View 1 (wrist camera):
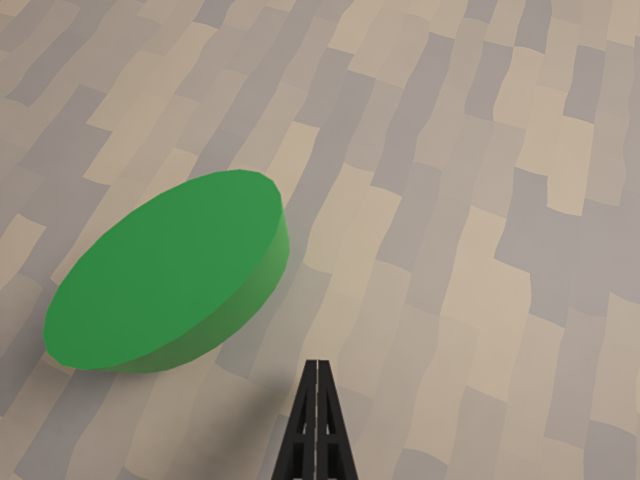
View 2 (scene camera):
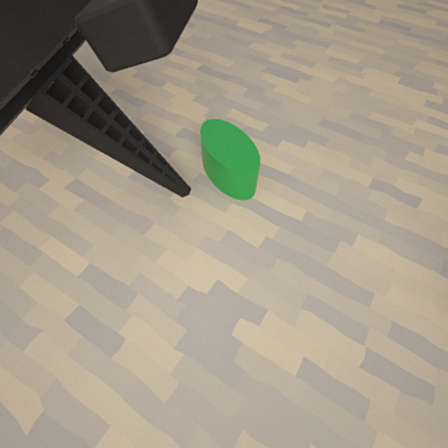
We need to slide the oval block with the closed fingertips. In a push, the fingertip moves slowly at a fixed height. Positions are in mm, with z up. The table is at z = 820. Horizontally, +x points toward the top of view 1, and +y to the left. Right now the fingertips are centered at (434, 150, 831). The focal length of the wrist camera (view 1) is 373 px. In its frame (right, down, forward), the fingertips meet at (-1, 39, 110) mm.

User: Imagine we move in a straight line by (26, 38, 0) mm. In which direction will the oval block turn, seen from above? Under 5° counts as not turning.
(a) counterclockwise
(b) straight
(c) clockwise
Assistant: b

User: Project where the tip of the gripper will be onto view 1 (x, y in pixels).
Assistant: (198, 285)

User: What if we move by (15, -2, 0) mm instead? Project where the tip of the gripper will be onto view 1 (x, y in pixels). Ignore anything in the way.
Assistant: (323, 318)

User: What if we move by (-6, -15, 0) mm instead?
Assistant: (369, 392)
